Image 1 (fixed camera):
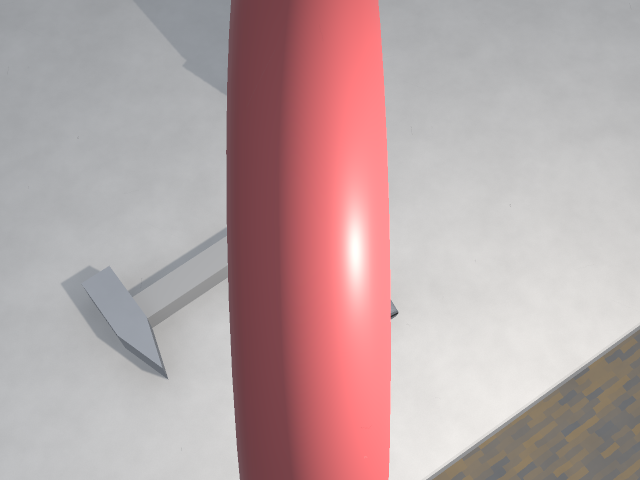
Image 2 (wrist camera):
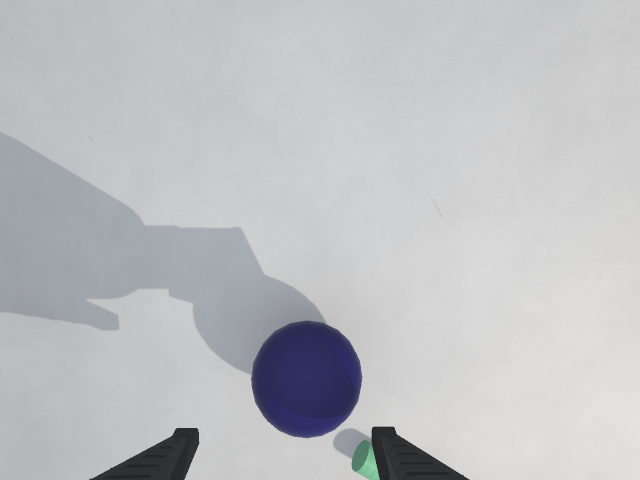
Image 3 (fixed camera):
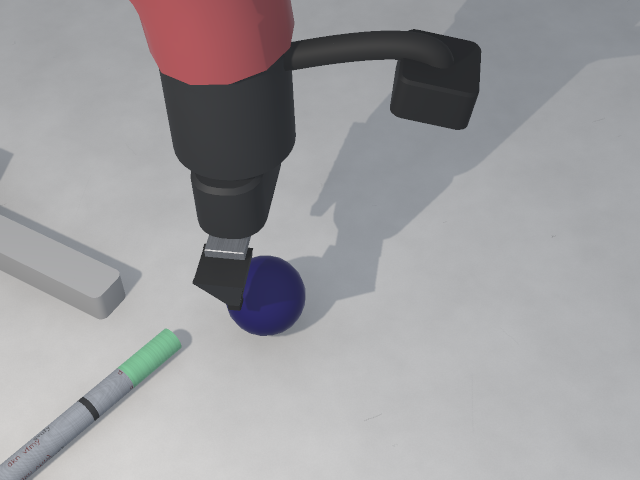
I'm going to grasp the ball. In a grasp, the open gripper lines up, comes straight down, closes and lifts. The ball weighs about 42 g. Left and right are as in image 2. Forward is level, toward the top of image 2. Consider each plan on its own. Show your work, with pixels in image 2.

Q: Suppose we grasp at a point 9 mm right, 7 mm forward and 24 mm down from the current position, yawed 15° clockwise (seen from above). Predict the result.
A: Open fingertips: [234, 368] and [379, 404]
Their height above the table: 29 mm
Way in: clear.
The fingers overlap it by 22 mm from their tips.
Width at the pads: 49 mm
Once gripped, the pads press on it about 10° from head-on.
Weight: about 42 g
Center of mass: [306, 376], 3 mm horizontally from the middle of where it's gripped
The pads can hold that.
Answer: It's held firmly, and lifts cleanly.

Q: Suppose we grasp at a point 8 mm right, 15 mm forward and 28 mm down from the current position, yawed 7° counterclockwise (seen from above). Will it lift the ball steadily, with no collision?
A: Open fingertips: [233, 375] and [380, 358]
Their height above the table: 25 mm
Way in: clear.
The fingers overlap it by 26 mm from their tips.
Width at the pads: 50 mm
Once gripped, the pads press on it head-on.
Weight: about 42 g
Center of mass: [306, 376], 4 mm horizontally from the middle of where it's gripped
The pads can hold that.
Answer: Yes
